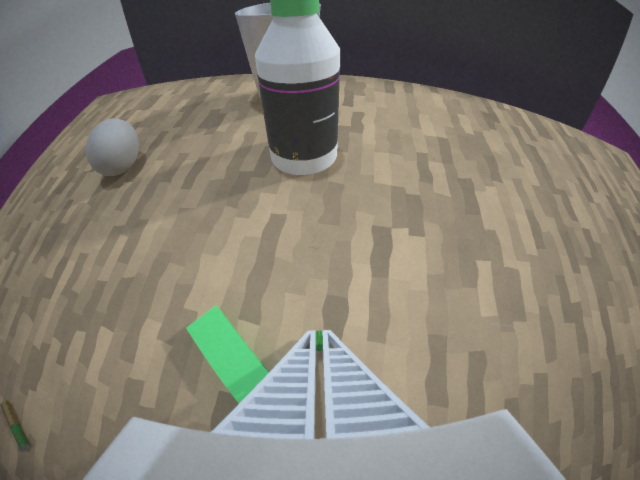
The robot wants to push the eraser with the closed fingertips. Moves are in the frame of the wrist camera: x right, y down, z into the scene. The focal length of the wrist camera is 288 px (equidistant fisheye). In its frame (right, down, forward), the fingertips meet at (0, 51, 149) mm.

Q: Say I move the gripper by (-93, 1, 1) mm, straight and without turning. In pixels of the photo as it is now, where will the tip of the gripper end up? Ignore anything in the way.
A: (164, 325)

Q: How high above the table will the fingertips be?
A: 4 mm

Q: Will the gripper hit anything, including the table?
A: Yes.

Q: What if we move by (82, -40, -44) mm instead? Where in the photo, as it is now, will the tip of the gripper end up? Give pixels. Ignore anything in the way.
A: (509, 265)

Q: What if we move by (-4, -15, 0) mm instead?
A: (312, 307)

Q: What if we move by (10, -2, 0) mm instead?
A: (338, 331)

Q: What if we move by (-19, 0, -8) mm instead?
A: (281, 338)

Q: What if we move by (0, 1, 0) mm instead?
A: (319, 335)
